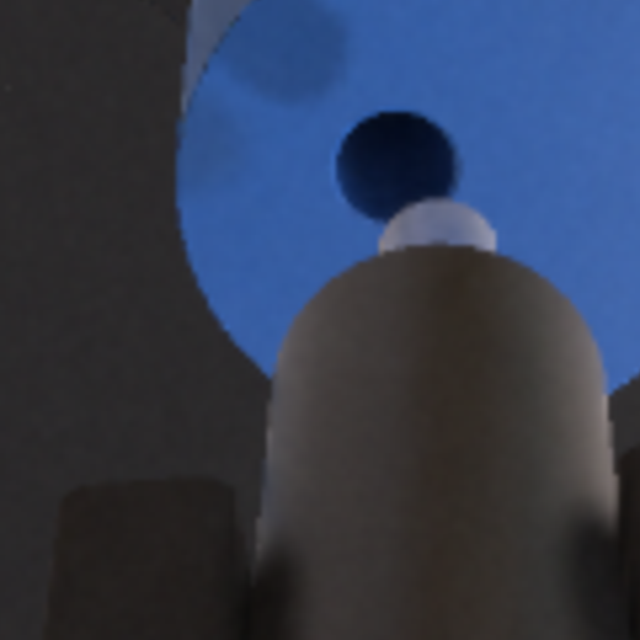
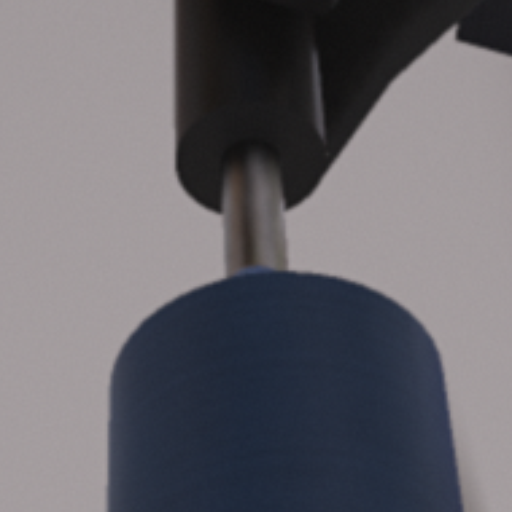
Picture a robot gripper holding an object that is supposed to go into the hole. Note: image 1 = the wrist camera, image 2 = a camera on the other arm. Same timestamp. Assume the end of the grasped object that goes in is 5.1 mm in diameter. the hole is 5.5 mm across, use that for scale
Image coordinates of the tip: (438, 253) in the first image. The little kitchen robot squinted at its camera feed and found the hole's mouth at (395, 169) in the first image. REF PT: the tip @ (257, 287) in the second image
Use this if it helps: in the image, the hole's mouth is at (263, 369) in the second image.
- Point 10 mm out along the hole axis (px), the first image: (401, 252)
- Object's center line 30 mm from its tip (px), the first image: (438, 582)
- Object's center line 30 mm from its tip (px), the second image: (244, 48)
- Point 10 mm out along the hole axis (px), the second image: (258, 277)
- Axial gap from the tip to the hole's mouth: 10.5 mm
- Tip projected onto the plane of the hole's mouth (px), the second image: (262, 383)
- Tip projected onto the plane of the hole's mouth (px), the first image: (429, 165)

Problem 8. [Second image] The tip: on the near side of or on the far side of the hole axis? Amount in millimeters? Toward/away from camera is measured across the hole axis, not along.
Far side, 1.6 mm

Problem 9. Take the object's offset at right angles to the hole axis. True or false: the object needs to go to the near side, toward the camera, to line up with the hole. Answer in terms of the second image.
True

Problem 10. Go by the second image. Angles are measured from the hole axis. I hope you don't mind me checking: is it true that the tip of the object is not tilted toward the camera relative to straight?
Yes
